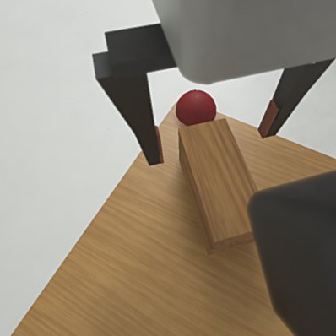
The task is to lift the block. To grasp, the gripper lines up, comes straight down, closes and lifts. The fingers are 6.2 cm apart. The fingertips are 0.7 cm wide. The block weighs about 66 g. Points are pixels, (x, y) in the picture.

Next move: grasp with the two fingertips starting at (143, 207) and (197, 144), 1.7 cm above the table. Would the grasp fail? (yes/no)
yes
